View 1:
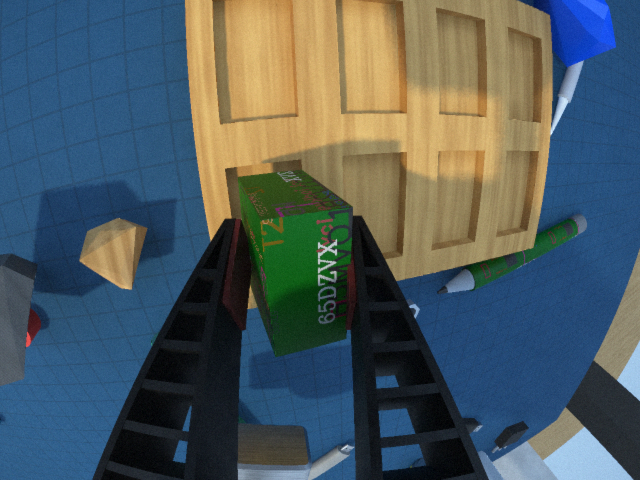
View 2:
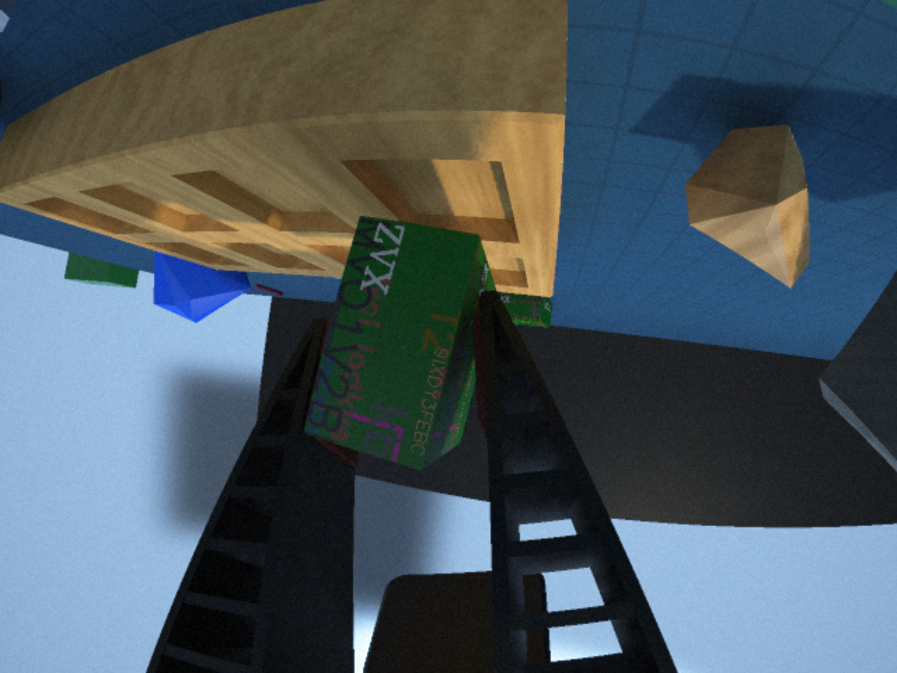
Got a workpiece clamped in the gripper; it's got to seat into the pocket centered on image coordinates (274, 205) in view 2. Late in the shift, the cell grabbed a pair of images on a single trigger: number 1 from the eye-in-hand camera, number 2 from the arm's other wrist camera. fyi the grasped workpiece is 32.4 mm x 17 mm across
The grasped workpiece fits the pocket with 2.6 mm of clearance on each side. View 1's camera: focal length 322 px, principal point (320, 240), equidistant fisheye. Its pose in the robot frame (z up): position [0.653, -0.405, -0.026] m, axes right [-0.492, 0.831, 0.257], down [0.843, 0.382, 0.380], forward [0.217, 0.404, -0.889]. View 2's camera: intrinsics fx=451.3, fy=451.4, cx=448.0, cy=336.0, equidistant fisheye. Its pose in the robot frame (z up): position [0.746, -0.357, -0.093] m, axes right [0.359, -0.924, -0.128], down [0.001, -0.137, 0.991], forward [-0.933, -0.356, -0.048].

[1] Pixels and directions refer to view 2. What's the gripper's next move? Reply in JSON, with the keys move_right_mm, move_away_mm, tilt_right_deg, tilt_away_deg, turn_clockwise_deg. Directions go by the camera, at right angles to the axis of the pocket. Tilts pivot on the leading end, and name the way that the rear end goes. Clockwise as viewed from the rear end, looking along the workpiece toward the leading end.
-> {"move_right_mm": -31.4, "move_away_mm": 14.4, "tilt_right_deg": 7, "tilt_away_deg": 0, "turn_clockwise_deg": -2}
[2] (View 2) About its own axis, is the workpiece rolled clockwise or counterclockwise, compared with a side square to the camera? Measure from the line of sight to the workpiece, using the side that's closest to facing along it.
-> counterclockwise
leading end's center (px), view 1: (273, 229)
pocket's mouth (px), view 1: (375, 210)
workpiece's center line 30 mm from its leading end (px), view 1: (309, 288)
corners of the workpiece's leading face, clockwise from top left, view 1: (237, 176), (301, 169), (304, 273), (249, 284)
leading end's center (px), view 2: (440, 258)
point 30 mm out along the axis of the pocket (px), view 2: (248, 358)
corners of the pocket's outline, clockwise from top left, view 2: (170, 175), (266, 164), (361, 233), (279, 231)
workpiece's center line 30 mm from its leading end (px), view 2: (396, 434)
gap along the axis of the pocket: 8.5 mm
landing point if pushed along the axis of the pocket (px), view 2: (446, 211)
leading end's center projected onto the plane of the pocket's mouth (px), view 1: (270, 219)
